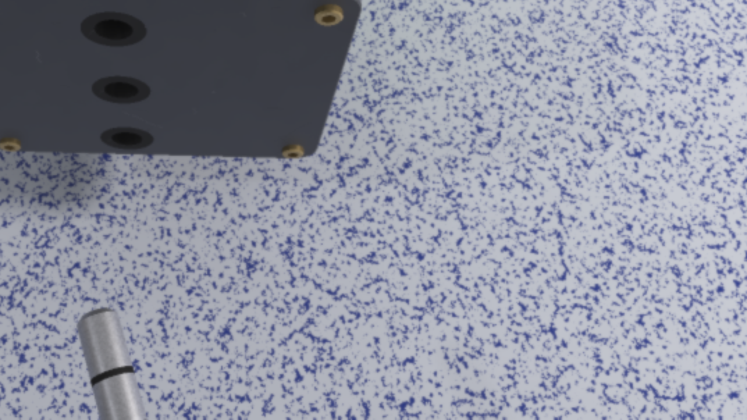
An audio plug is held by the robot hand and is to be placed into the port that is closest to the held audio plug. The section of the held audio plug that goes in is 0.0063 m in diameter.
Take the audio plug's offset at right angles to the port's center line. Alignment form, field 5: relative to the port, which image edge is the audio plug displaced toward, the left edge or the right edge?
Right edge

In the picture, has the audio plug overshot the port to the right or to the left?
It has overshot to the right.

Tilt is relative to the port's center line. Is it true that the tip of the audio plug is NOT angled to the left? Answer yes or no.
no

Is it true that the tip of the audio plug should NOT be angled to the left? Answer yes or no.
yes

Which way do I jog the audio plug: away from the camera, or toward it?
toward

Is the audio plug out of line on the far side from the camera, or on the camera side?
On the far side from the camera, 3.6 mm.

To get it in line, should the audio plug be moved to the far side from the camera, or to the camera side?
To the camera side, 3.6 mm.
